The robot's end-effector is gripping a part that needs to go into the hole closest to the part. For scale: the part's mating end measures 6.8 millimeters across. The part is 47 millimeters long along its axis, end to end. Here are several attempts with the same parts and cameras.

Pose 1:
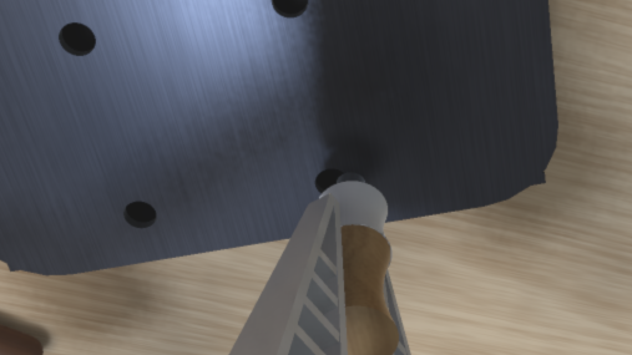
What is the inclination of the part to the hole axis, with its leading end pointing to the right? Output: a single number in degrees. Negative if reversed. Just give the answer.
1
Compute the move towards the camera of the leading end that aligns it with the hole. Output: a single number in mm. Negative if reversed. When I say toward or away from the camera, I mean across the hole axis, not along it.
0.4
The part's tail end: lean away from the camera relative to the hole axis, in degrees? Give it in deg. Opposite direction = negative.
1
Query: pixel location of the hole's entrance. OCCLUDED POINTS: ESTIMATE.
(331, 182)
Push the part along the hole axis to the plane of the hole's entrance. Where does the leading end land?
(350, 183)

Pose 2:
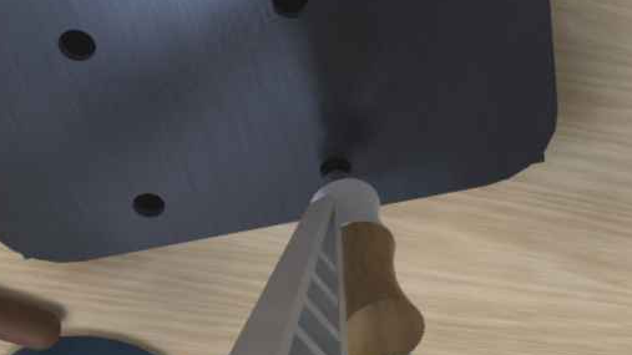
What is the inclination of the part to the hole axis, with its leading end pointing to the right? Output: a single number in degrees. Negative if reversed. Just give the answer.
-8
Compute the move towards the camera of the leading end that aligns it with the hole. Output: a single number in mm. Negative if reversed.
0.0
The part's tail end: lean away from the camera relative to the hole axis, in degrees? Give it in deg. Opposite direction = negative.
-5
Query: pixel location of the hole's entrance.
(335, 169)
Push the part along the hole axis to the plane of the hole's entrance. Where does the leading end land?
(335, 170)

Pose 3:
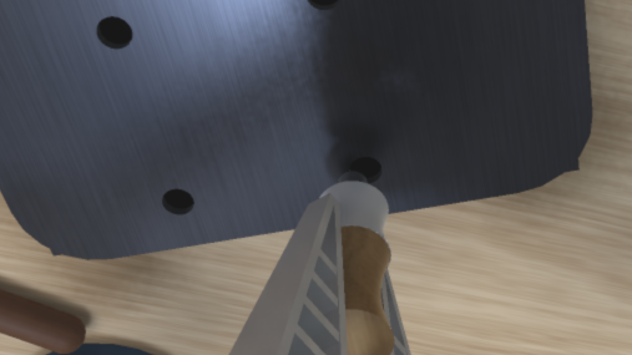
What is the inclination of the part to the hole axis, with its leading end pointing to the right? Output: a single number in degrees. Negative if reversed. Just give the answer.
1
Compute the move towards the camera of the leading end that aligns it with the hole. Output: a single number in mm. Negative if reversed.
1.2
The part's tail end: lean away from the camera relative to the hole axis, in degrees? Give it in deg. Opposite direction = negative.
0
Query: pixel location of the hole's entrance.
(365, 170)
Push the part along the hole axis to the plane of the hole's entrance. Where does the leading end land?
(352, 175)

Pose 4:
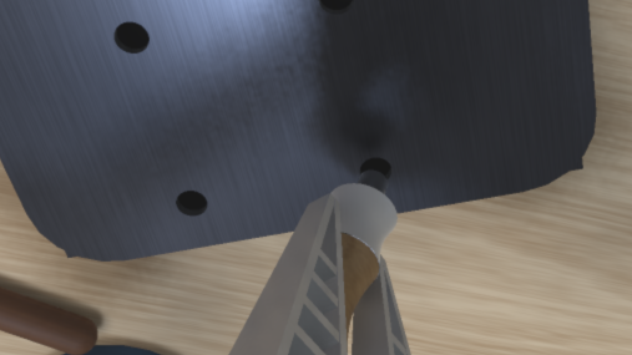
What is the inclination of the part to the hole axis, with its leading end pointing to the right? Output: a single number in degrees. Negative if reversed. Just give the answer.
18
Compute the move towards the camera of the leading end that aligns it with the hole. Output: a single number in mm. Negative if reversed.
-2.6
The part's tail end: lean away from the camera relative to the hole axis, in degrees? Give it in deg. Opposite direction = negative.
5
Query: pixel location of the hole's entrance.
(375, 170)
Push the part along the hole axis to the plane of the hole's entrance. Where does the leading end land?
(372, 161)

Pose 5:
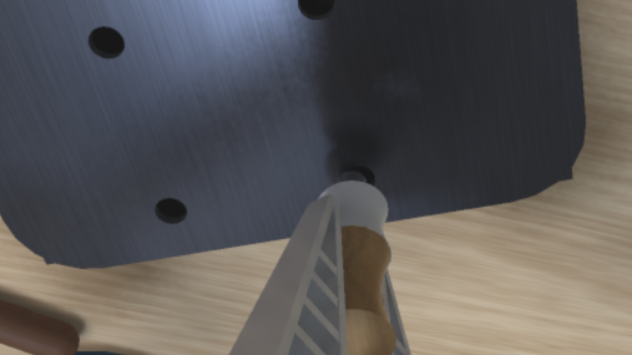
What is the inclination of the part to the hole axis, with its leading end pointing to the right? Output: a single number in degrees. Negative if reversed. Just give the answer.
0
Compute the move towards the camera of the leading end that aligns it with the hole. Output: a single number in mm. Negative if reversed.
-0.5
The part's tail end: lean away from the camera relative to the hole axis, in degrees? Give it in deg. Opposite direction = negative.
0
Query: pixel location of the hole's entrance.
(358, 179)
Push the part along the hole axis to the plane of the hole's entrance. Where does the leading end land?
(351, 178)

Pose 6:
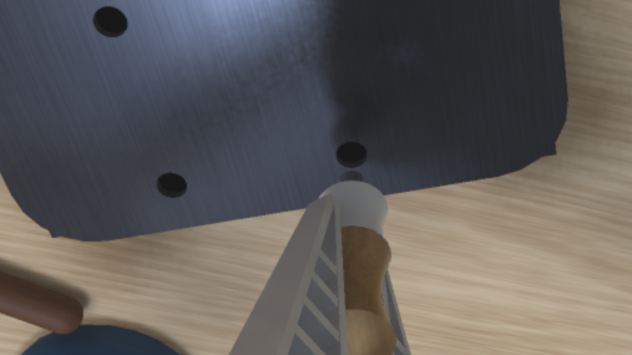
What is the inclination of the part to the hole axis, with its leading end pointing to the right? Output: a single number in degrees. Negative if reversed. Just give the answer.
0
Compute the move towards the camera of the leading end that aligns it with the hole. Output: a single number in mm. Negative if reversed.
0.0
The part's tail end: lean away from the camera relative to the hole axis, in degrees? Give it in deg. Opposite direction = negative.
0
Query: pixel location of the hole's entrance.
(351, 154)
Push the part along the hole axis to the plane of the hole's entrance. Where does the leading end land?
(351, 154)
